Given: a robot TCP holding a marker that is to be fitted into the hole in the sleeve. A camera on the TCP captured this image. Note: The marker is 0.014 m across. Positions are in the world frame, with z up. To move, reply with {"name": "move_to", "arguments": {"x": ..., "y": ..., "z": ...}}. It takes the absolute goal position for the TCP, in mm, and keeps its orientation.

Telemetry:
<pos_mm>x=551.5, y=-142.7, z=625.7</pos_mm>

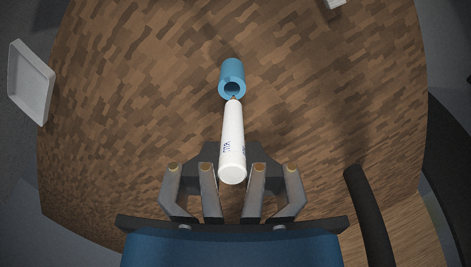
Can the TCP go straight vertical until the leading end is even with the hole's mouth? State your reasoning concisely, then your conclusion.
Now at x=551.5, y=-142.7, z=625.7
Move by x=0.0, y=0.0, z=-10.6
x: 551.5 + 0.0 = 551.5
y: -142.7 + 0.0 = -142.7
z: 625.7 - 10.6 = 615.1
=> {"name": "move_to", "arguments": {"x": 551.5, "y": -142.7, "z": 615.1}}
